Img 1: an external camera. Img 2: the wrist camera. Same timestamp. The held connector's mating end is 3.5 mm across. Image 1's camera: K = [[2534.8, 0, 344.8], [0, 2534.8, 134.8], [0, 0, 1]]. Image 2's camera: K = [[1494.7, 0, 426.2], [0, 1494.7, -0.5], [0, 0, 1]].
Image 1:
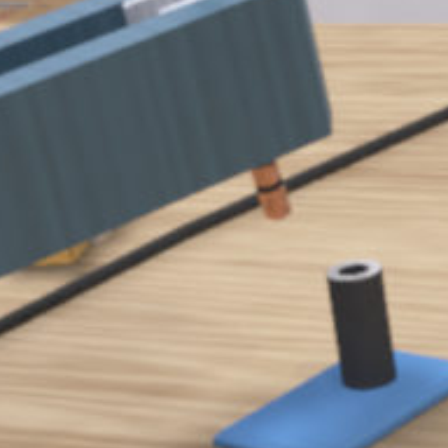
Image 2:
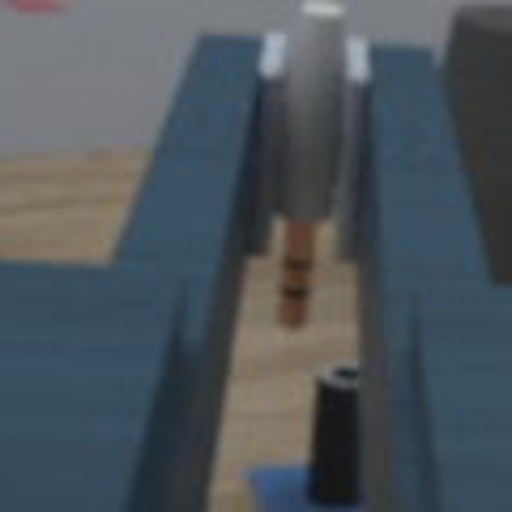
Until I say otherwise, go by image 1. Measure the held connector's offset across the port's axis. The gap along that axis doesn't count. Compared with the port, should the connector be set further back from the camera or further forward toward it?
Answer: Further forward
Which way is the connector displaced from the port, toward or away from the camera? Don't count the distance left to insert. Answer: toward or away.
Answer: away
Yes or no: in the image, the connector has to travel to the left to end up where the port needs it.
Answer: No
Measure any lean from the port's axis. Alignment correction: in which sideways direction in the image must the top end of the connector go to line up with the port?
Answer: Right
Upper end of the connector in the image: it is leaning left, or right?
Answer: left
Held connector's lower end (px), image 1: [279, 216]
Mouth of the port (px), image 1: [353, 270]
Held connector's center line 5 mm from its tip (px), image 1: [268, 181]
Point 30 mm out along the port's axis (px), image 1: [320, 42]
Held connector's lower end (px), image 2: [291, 324]
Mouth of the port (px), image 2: [347, 374]
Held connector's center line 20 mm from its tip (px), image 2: [308, 160]
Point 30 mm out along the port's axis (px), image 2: [371, 122]
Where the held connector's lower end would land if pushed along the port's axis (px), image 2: [285, 388]
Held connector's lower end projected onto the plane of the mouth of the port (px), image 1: [288, 271]
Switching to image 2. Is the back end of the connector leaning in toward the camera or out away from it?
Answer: toward
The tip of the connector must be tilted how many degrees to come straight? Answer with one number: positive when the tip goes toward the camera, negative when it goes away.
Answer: +10°
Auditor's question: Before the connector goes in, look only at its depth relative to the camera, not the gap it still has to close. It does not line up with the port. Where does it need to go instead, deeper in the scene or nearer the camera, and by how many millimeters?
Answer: Deeper in the scene, 6 mm
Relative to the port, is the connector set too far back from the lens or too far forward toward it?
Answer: Too far forward toward the lens, 6 mm.
